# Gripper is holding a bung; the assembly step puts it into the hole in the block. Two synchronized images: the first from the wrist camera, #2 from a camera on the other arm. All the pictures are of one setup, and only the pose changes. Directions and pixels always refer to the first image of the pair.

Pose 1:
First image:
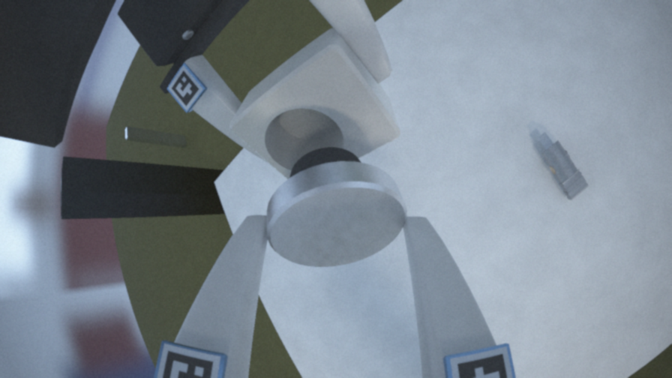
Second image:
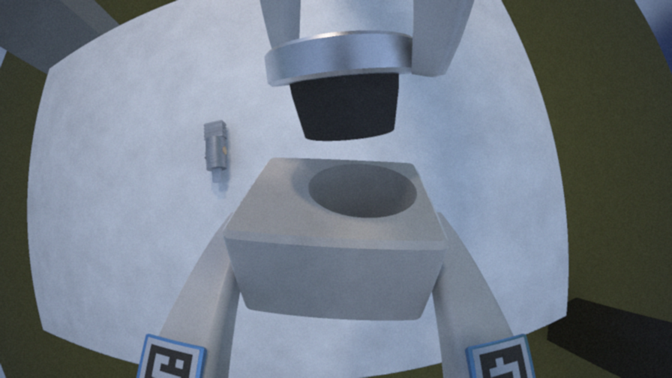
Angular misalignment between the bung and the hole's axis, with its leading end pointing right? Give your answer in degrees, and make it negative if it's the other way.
-10

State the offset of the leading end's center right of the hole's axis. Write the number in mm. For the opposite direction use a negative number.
9.7

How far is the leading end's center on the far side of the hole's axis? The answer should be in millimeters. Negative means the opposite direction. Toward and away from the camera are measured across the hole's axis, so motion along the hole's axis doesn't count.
3.7
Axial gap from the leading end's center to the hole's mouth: 13.0 mm

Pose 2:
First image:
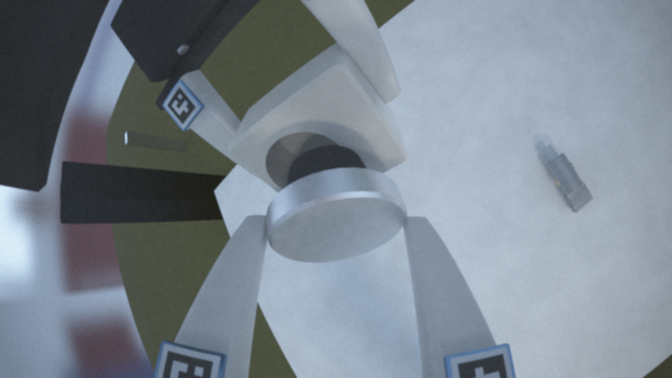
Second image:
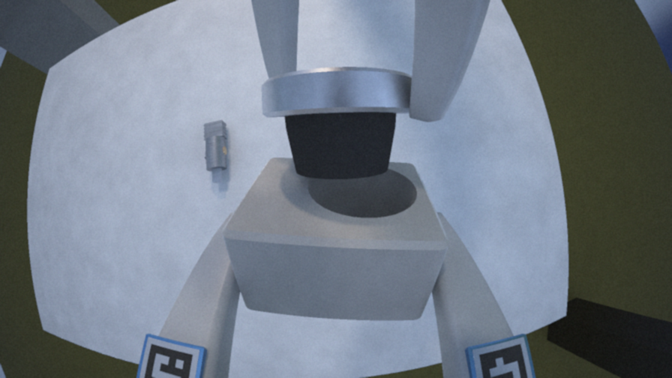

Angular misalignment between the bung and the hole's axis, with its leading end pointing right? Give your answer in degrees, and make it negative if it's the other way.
-12

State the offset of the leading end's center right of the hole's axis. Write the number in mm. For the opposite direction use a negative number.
6.8

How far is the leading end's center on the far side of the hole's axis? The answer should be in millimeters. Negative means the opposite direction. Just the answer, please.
-1.7
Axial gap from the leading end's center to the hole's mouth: 3.5 mm

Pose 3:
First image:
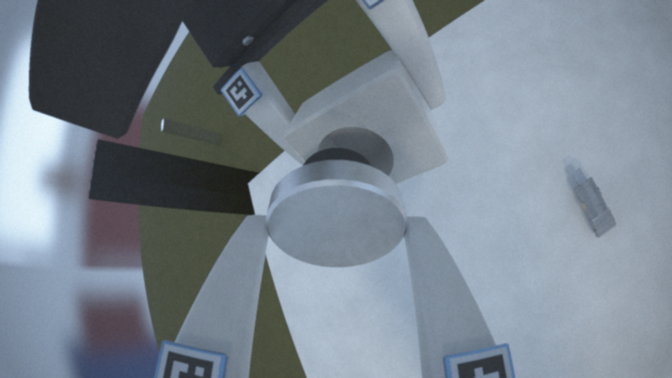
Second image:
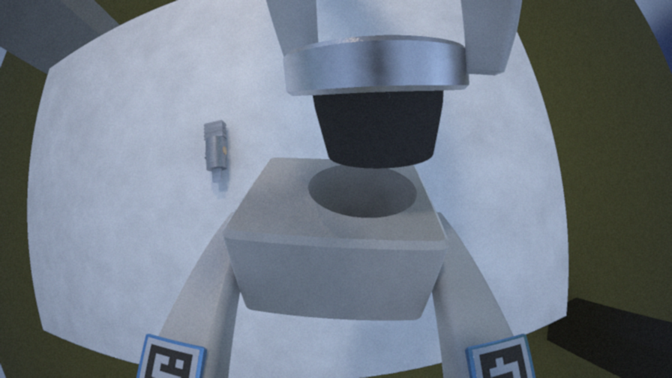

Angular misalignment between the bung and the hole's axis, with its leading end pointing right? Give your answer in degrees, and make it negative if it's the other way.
-9

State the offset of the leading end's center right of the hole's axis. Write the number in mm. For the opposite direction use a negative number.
-5.3

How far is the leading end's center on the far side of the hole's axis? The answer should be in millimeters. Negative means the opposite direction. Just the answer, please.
-0.3
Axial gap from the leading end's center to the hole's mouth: 12.1 mm

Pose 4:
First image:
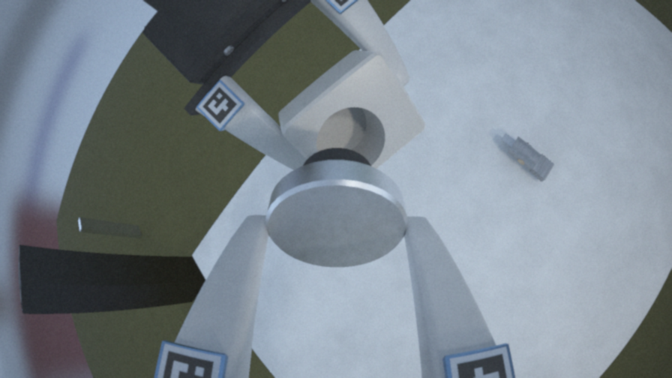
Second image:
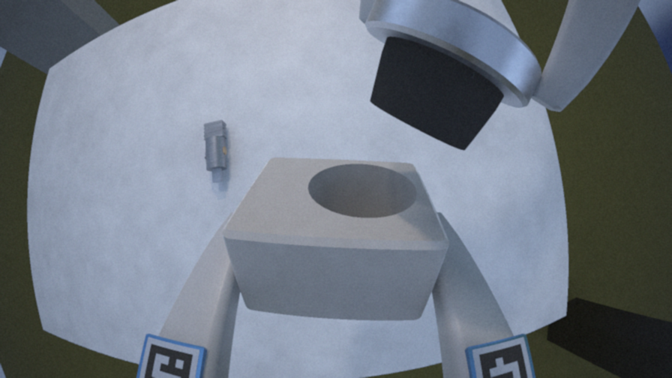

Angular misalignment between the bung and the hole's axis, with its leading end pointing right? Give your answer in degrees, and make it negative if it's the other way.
14

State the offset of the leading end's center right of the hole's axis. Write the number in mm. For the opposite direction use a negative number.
-11.7

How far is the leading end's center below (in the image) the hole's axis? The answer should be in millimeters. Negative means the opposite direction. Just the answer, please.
5.2
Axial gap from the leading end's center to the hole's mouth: 19.9 mm
